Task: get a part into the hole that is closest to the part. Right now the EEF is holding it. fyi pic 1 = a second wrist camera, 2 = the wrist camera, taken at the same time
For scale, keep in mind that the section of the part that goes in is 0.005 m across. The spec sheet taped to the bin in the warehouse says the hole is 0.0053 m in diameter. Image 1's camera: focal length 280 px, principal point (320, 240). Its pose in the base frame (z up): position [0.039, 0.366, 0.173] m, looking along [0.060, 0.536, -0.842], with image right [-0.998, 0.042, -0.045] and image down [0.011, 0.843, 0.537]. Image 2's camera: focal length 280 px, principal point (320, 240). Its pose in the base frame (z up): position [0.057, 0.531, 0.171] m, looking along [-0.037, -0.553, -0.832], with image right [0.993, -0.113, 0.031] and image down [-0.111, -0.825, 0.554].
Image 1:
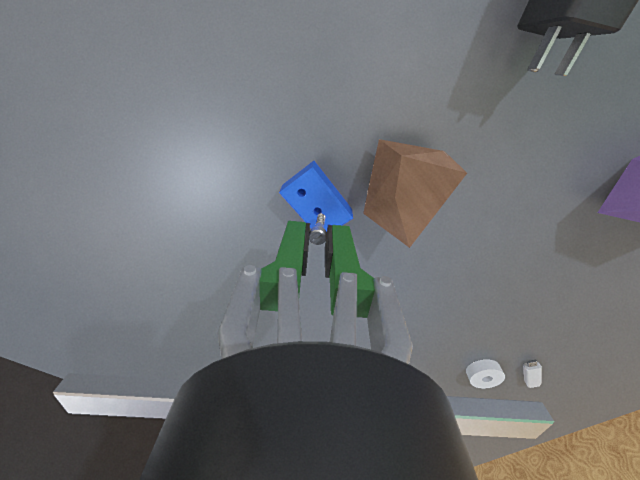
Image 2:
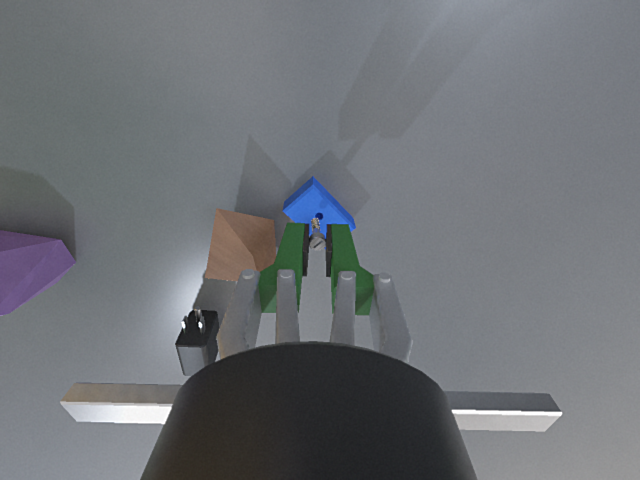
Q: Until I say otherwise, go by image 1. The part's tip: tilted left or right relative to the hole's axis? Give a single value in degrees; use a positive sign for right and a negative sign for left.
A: 2.6
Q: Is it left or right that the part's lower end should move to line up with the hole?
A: Left
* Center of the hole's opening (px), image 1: (317, 211)
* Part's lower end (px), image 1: (321, 217)
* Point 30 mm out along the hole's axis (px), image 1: (314, 236)
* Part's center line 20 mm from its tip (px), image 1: (318, 233)
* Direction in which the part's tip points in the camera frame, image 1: [0.09, -0.52, 0.85]
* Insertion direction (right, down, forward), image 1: [0.04, -0.54, 0.84]
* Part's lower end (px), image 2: (315, 221)
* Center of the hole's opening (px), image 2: (319, 216)
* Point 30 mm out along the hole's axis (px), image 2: (320, 243)
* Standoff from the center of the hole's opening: 6.4 mm
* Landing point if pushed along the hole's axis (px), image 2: (314, 216)
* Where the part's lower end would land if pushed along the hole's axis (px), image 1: (321, 212)
